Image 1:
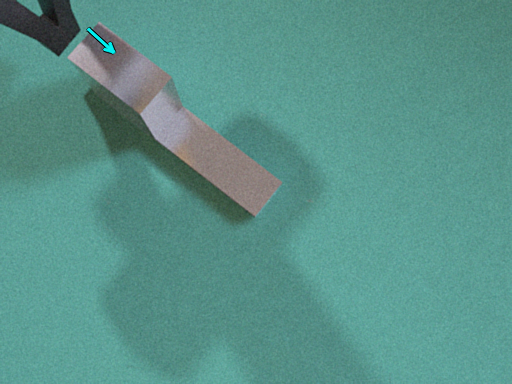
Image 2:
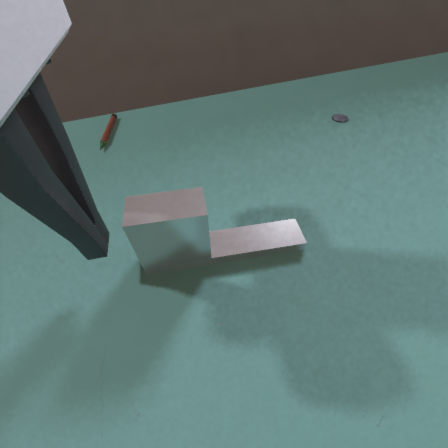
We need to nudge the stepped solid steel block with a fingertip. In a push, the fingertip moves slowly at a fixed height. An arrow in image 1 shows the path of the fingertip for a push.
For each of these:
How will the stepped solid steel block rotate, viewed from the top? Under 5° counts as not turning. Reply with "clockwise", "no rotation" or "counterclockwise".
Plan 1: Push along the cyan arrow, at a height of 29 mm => no rotation
